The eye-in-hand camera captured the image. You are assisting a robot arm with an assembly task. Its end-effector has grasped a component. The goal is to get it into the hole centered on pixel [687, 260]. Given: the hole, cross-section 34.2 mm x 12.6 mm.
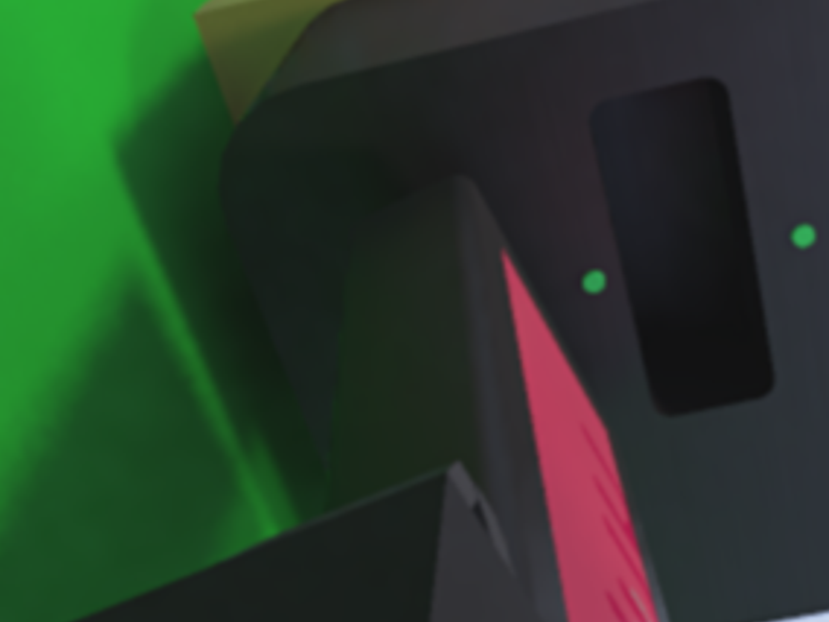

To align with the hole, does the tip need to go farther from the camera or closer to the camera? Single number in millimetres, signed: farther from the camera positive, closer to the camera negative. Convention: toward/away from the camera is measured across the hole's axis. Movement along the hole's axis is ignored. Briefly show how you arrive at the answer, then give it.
Tip at x=491, y=343, hole at x=687, y=260
Gap along the axis ≈ 5.6 mm
Pushed straight in, it lands at x=492, y=314
Its miss has a component of 29.2 px farther from the camera
Scale that way ≈ 9.34 px/mm
Offset = 29.2 / 9.34 = 3.1 mm
Answer: -3.1
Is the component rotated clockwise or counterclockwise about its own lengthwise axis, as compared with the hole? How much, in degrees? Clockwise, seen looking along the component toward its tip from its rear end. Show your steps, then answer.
Across its tip, its midline runs from x=439, y=367 to x=544, y=318
Matched to the hole, that would run from x=434, y=358 to x=548, y=328
So it's rolled about 12° counterclockwise
Answer: counterclockwise, 12°
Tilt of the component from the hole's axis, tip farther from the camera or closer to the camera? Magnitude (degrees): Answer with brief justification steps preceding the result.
If it were straight, the component would be seen about 30° from end-on
It's seen about 32° from end-on
Its rear end leans 32 - 30 = 2° farther from the camera, so its tip points closer to the camera
Answer: closer, 2°
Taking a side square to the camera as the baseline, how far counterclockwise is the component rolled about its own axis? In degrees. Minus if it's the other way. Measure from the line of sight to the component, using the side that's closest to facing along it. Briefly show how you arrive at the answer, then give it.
Across its tip, its midline runs from x=439, y=367 to x=544, y=318
Square to the camera, that would run from x=432, y=351 to x=549, y=335
So it's rolled about 20° counterclockwise
Answer: 20
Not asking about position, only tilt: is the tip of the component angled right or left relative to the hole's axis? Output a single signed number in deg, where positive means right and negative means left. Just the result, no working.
-5
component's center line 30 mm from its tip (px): x=523, y=575
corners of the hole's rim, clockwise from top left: x=583, y=104, x=725, y=71, x=778, y=395, x=655, y=420
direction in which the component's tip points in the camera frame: [-0.12, -0.49, 0.86]
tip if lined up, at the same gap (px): x=696, y=287
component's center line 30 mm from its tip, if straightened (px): x=481, y=564
